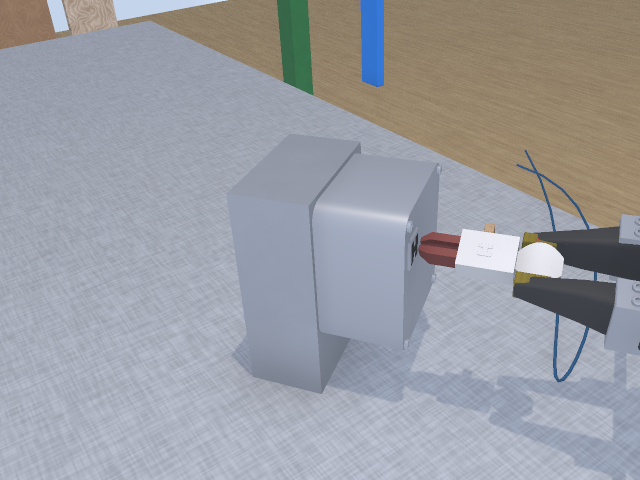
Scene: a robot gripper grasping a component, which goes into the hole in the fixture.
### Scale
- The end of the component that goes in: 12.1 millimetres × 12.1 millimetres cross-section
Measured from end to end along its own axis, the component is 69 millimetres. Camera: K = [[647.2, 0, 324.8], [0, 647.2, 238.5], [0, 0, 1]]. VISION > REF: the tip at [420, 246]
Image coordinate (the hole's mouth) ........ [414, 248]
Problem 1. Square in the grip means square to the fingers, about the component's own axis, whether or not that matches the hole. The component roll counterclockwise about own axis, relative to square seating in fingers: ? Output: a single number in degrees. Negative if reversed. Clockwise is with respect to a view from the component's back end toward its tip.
19
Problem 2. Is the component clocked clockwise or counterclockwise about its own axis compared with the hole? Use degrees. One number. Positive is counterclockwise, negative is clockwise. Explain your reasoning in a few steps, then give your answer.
Across its tip, its midline runs from [418, 252] to [421, 240]
Matched to the hole, that would run from [418, 249] to [421, 242]
So it's rolled about 30° counterclockwise
Answer: 30
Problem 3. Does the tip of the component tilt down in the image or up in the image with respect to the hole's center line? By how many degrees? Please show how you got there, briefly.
Tip at [420, 246]
50 mm back along its center line: [521, 262]
If it were straight, that would be at [521, 262]
The difference has a component of 0.7 px up in the image
At about 2.07 px/mm, that's 0.7 / 2.07 = 0.3 mm
Its back end leans asin(0.3 / 50) = 0° that way
Answer: 0°
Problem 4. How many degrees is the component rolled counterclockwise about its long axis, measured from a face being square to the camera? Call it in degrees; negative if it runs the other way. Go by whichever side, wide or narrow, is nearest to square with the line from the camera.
-26
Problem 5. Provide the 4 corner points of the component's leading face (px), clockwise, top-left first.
[421, 237], [422, 243], [419, 255], [418, 249]
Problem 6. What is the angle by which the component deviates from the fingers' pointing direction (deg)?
0°
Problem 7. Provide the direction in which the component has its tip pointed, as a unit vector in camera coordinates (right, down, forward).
[-0.93, -0.15, 0.33]
